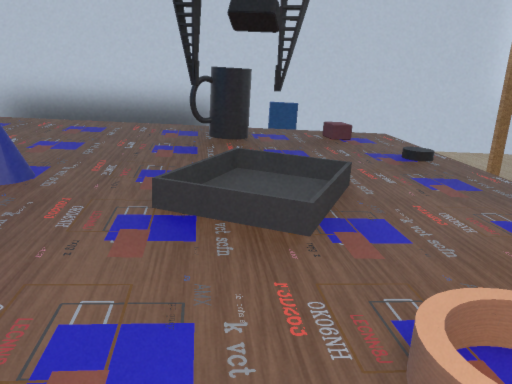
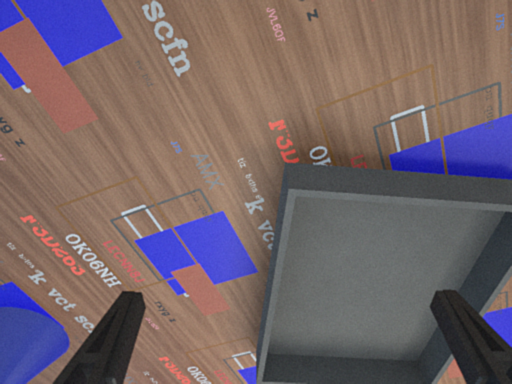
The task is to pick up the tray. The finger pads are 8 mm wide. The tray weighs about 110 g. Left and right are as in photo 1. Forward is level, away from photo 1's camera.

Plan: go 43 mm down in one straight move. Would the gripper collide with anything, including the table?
No.
